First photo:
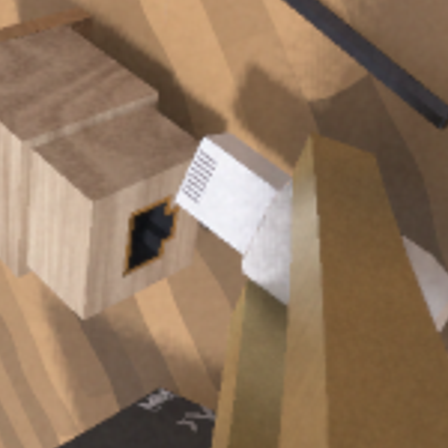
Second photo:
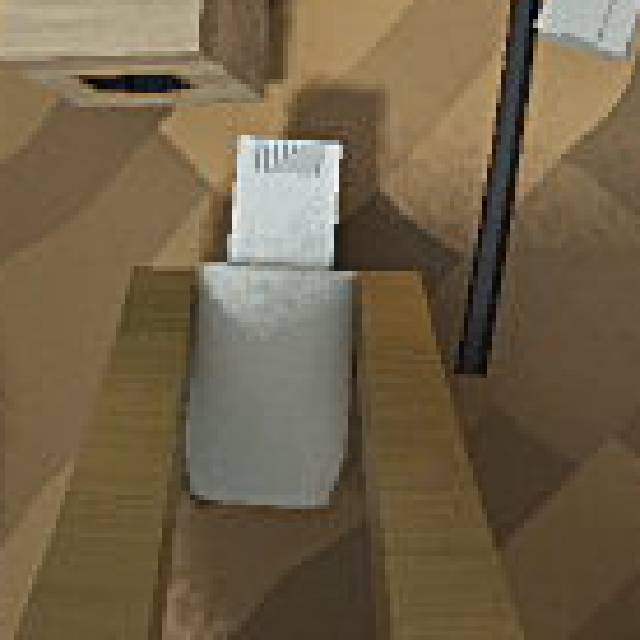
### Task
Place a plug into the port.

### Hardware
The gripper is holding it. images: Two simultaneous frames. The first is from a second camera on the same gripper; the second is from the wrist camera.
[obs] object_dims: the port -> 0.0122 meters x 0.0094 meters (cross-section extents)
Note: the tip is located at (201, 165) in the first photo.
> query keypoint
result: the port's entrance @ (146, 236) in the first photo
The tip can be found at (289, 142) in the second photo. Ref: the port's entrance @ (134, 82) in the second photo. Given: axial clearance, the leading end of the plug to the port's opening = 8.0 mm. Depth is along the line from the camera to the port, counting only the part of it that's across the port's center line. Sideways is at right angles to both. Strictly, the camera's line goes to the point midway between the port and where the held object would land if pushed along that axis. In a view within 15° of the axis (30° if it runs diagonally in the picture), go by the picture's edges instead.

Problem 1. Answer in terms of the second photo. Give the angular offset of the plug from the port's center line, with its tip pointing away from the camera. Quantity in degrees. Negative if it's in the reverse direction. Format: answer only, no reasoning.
-6
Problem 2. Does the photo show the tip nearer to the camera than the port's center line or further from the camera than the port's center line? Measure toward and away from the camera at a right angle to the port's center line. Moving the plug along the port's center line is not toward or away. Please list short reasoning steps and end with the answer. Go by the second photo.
The second photo: tip at (289, 142), port at (134, 82)
The first photo: tip at (201, 165), port at (146, 236)
Let g be the gap along the axis, d the offset away from the second photo's camera, and s the offset to the right in the second photo
s ≈ 18.7 mm
In the second photo it looks 6.3 mm out along the axis: 0.97 g + 0.24 d - 0.01 s = 6.3
In the first photo it looks -13.5 mm across the axis (down is positive): -0.51 d - 0.86 s = -13.5
Solving: g = 7.9 mm, d = -5.1 mm
So: Nearer
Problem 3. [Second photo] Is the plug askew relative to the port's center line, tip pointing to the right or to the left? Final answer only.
Right
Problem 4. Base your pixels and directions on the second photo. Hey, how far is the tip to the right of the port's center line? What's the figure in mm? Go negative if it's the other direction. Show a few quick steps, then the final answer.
Tip at (289, 142), port at (134, 82)
Gap along the axis ≈ 8.0 mm
Pushed straight in, it lands at (290, 77)
Its miss has a component of 155.6 px to the right
Scale that way ≈ 8.32 px/mm
Offset = 155.6 / 8.32 = 18.7 mm
So: 18.7
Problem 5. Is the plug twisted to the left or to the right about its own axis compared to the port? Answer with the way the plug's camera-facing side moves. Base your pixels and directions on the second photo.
Right
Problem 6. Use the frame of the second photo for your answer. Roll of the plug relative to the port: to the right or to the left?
Right
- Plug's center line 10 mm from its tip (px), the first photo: (250, 202)
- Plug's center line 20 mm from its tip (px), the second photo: (276, 309)
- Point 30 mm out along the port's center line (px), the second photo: (123, 323)
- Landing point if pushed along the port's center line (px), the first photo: (166, 139)
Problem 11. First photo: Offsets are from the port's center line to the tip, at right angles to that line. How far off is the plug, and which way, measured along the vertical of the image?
14.2 mm toward the top
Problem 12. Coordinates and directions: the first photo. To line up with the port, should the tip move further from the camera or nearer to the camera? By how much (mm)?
13.2 mm further
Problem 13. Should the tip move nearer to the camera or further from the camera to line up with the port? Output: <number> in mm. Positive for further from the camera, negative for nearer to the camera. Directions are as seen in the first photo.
13.2
